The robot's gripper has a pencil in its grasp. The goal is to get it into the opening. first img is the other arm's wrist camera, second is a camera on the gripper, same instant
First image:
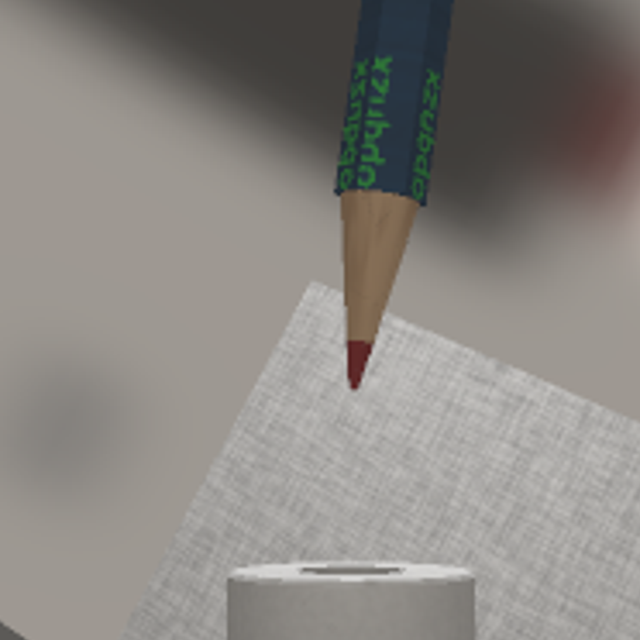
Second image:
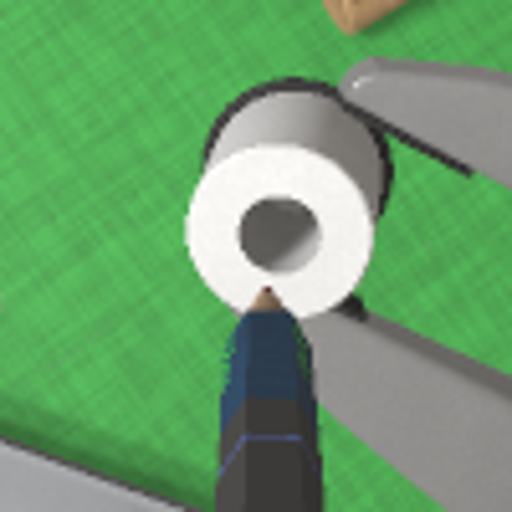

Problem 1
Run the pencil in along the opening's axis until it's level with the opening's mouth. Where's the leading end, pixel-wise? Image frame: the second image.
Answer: (281, 234)
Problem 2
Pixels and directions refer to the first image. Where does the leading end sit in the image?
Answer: (353, 389)
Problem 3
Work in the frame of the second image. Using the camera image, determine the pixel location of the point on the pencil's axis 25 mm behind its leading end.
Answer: (268, 369)
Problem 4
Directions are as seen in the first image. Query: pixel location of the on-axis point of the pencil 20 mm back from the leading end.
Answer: (382, 182)
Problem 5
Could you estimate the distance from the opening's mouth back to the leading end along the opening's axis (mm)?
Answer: 16.8 mm
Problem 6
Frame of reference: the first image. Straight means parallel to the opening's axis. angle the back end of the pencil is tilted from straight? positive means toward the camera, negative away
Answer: +3°
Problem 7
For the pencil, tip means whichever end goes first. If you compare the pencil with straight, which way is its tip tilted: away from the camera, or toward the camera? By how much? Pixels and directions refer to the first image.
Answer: Away from the camera, 3 degrees
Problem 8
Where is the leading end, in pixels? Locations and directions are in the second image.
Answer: (267, 289)
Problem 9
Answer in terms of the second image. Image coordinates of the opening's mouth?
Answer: (279, 235)
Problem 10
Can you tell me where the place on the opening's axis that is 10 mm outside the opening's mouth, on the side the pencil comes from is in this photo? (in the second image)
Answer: (271, 267)
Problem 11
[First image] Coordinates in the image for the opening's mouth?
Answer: (351, 570)
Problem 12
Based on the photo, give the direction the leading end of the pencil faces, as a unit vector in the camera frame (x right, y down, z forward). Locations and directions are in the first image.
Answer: [-0.14, 0.99, -0.07]
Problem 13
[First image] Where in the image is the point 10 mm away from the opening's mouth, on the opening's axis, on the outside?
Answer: (351, 462)
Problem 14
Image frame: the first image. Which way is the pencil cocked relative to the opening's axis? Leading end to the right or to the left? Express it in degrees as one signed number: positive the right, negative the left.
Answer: -8
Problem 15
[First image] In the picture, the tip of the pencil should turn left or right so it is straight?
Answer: right
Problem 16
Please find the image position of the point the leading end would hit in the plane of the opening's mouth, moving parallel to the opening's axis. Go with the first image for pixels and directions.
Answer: (353, 570)
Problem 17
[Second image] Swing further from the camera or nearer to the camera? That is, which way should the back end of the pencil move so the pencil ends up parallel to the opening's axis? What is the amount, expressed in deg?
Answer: further, 7°
